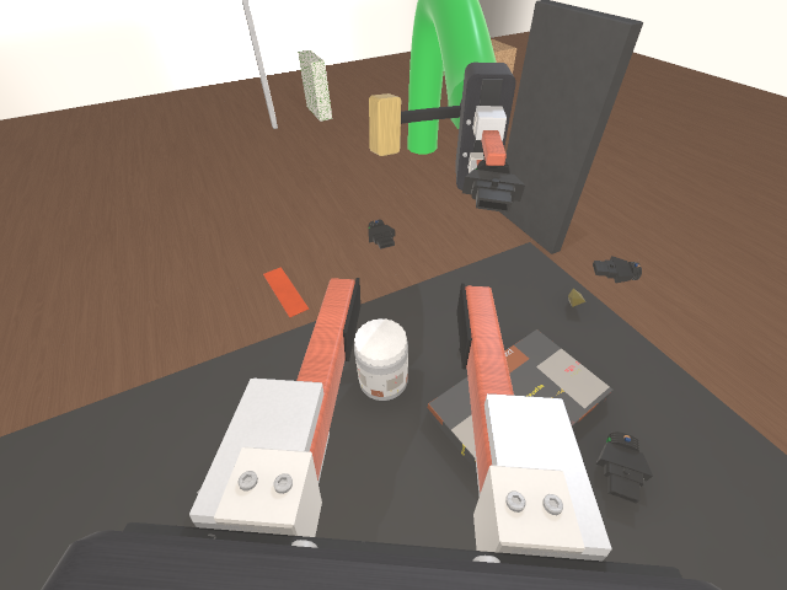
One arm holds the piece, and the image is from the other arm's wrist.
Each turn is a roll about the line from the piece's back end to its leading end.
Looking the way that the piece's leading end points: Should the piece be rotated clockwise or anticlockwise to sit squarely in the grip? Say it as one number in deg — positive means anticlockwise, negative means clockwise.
-4
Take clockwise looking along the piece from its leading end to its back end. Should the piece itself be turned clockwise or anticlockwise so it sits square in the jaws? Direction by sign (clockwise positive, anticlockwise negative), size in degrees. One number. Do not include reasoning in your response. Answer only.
-4
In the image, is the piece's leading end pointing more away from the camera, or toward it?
toward
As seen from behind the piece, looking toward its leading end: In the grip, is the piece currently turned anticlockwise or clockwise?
anticlockwise
